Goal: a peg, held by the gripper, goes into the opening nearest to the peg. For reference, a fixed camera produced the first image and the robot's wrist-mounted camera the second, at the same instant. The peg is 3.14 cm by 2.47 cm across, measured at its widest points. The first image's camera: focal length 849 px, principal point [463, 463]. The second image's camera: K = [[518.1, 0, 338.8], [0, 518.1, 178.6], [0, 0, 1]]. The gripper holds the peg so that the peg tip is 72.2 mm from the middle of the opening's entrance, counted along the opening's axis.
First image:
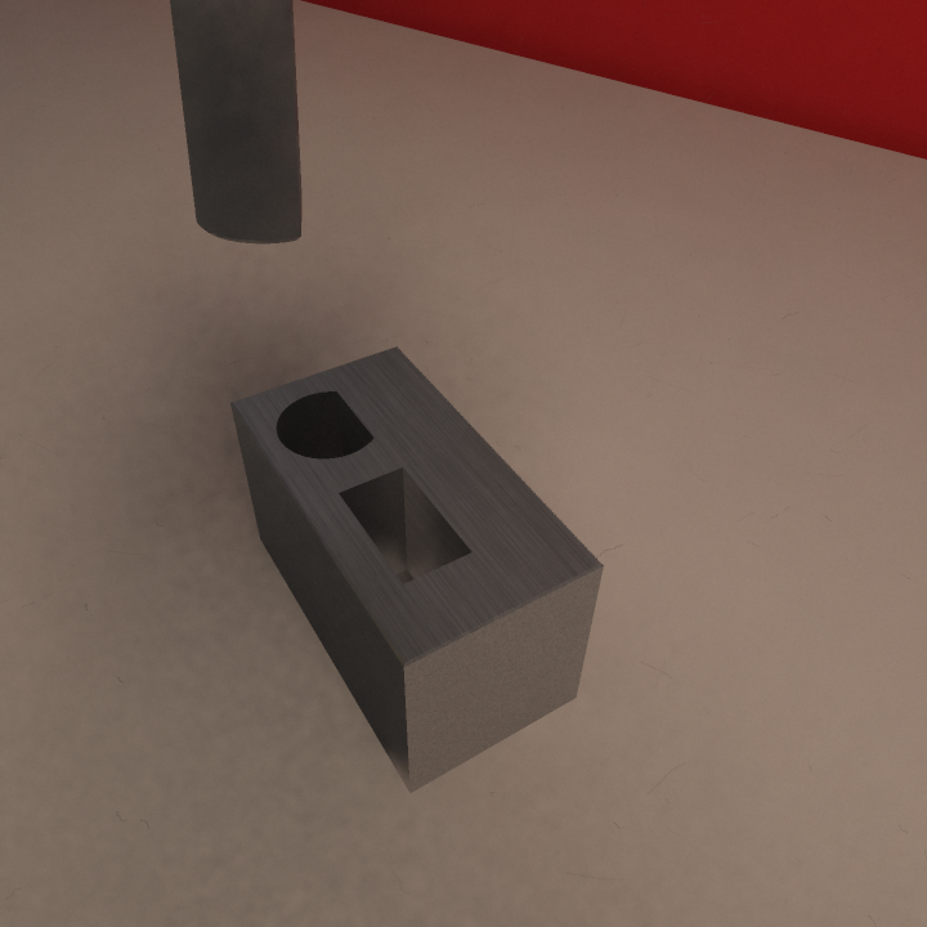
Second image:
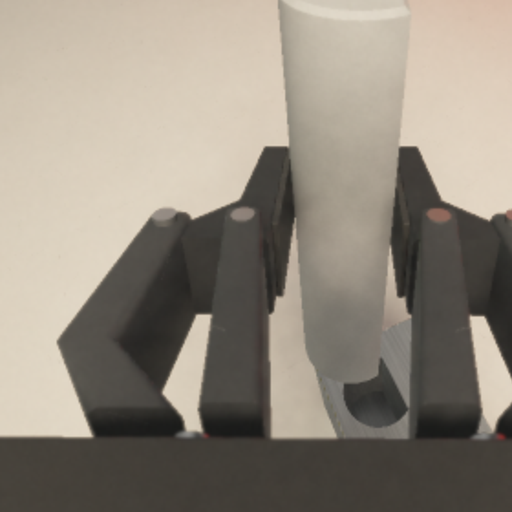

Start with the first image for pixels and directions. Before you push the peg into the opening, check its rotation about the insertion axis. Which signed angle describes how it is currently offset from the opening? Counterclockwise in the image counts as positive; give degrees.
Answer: -24°
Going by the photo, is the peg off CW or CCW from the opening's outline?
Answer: It's off 24° CW.
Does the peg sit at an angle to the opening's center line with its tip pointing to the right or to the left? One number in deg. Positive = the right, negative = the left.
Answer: -4
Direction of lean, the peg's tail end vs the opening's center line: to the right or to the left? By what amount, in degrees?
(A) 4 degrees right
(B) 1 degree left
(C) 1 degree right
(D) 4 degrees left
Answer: A
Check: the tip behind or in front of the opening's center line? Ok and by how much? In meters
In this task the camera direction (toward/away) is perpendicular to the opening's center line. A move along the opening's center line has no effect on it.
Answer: 0.0072 m in front
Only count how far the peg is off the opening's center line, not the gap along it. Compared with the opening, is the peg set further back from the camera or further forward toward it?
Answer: Further forward
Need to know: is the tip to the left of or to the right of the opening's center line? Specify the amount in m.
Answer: 0.0097 m left
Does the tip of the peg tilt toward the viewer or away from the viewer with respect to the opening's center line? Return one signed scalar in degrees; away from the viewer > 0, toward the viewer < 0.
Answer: -8
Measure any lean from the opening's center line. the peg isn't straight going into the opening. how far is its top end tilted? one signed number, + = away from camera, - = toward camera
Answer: +8°
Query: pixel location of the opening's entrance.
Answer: [328, 423]
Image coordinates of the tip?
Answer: [264, 222]
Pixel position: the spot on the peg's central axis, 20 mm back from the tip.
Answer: [257, 136]
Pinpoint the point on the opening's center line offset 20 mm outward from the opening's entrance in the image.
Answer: [322, 371]
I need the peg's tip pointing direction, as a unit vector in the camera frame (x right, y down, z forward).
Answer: [-0.06, 0.82, 0.57]
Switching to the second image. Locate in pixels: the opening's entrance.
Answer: [377, 390]
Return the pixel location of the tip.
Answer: [350, 342]
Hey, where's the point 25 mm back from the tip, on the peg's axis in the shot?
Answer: [351, 298]
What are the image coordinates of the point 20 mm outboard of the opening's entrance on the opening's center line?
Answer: [377, 374]
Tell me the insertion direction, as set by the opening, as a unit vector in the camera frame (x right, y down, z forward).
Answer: [0.06, 0.66, 0.75]
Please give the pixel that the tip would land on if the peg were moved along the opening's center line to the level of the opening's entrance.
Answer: [358, 409]
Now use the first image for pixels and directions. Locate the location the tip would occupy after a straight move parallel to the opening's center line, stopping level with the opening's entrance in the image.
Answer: [298, 443]
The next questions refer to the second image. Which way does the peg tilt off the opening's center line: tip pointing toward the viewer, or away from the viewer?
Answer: toward
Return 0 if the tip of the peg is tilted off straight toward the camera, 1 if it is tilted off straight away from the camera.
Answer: 0
